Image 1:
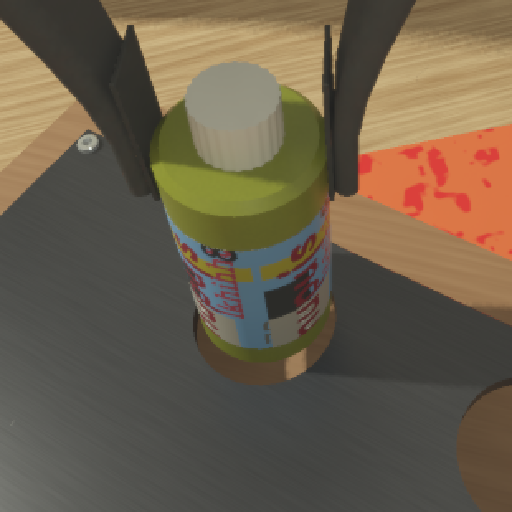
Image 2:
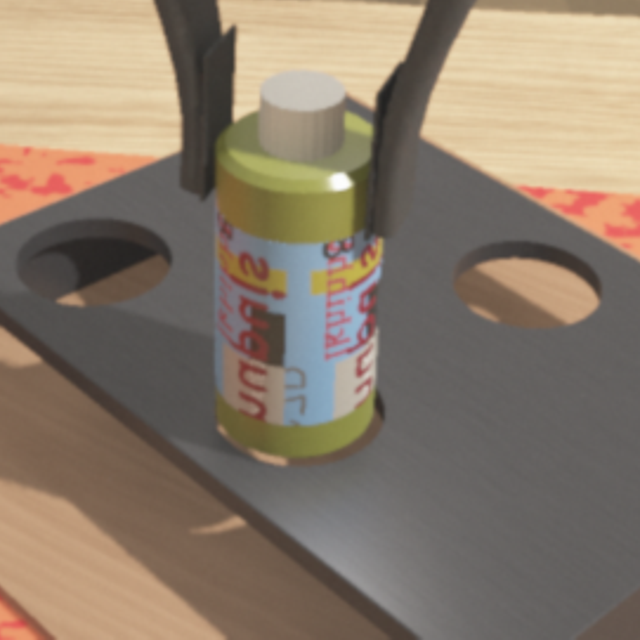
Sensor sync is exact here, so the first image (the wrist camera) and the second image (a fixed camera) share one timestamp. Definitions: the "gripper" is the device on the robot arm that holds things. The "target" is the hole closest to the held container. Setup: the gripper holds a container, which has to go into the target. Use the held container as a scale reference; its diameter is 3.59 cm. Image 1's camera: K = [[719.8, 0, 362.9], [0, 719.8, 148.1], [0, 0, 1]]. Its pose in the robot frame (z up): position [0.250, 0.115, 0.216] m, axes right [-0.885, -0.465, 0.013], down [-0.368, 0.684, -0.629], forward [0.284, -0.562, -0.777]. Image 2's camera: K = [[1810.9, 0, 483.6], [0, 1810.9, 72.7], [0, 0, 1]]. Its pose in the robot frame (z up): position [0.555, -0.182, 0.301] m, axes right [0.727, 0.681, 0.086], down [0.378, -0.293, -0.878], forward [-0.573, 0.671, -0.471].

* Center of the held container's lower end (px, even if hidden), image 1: x=266, y=303
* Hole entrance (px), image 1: x=265, y=315
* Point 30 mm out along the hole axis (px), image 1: x=253, y=260
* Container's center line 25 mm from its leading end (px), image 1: x=259, y=257
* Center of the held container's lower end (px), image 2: x=294, y=412
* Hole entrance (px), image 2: x=300, y=409
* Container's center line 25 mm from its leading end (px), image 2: x=296, y=323
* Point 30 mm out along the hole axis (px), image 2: x=305, y=303
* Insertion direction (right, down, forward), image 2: [-0.09, 0.88, 0.47]
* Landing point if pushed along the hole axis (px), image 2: x=294, y=416
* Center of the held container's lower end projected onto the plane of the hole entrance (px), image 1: x=267, y=305
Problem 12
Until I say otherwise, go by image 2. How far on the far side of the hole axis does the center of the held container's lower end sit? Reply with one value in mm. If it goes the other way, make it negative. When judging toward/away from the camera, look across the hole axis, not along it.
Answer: -2.7
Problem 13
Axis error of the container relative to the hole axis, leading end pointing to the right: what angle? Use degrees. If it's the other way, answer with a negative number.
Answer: 1
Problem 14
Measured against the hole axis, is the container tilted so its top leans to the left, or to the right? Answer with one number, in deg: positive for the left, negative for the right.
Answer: 1
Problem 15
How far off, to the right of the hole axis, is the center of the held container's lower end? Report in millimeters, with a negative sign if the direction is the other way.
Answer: -1.2
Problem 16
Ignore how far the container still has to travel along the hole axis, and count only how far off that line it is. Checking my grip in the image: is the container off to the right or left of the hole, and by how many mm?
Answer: Left, 1.2 mm
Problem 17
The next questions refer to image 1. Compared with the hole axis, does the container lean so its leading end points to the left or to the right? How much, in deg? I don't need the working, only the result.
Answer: 1 degree left
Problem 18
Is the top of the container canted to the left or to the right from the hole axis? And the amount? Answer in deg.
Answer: 1 degree right
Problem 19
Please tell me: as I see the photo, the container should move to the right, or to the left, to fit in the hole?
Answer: To the left
